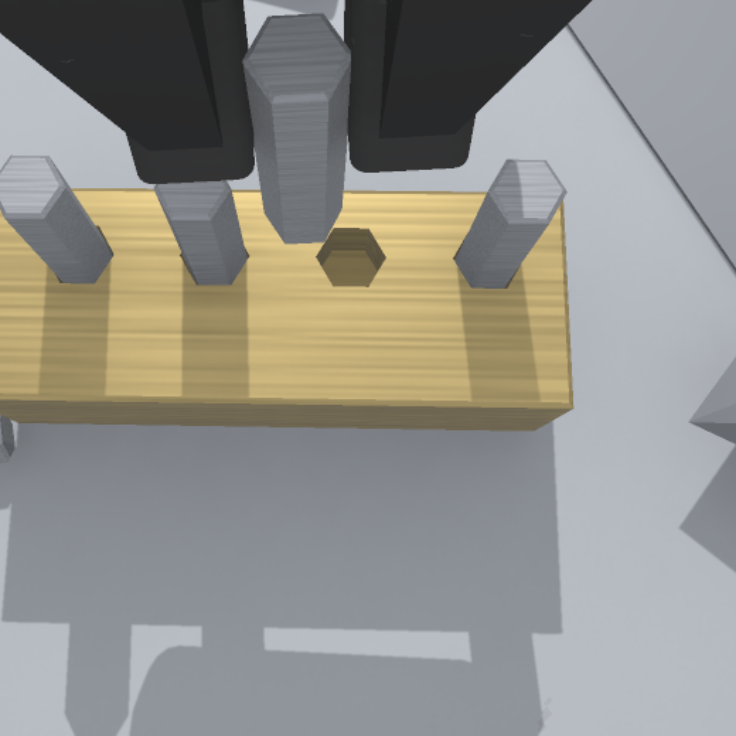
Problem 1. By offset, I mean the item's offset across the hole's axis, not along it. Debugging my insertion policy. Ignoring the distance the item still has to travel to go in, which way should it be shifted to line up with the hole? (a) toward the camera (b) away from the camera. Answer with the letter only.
b
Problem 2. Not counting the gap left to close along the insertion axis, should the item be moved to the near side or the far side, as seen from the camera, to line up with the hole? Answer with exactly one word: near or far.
far
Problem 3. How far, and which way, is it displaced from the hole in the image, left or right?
6.0 mm left
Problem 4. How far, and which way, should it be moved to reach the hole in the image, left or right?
6.0 mm right
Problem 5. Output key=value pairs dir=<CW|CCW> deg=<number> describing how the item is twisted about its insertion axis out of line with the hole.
dir=CCW deg=4
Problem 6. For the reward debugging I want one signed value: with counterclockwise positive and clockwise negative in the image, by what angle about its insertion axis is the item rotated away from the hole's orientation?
4°
